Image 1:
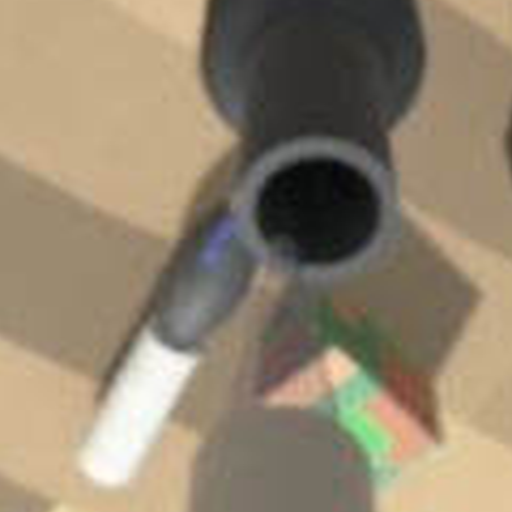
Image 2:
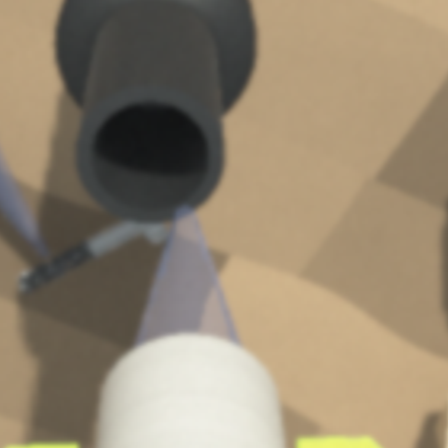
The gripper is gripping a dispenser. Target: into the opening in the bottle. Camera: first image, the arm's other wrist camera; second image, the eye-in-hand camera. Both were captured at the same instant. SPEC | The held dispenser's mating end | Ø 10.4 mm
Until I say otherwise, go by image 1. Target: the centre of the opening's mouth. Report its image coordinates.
(317, 211)
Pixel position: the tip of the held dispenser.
(283, 246)
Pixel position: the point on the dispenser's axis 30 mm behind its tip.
(281, 464)
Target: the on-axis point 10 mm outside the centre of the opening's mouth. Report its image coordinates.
(319, 266)
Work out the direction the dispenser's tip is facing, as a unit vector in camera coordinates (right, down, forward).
[-0.01, -0.38, 0.93]
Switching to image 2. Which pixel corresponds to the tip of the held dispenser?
(185, 216)
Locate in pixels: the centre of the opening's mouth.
(150, 157)
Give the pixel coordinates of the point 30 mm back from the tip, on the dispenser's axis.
(188, 395)
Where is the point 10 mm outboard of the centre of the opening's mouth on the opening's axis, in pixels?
(148, 198)
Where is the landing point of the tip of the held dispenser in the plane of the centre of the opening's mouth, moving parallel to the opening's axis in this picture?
(184, 172)
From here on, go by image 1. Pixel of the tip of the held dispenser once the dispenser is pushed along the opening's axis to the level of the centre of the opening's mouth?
(283, 190)
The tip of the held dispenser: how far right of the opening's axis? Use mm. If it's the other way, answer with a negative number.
-3
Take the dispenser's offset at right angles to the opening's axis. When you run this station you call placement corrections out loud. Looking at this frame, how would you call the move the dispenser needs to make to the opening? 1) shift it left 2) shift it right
2
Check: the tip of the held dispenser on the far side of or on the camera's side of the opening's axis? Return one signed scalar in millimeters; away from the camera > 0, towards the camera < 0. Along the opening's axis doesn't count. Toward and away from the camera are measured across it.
-2
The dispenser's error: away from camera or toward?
Toward the camera.
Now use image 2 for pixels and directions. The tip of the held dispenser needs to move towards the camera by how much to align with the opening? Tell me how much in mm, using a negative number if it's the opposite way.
2
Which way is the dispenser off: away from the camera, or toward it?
away
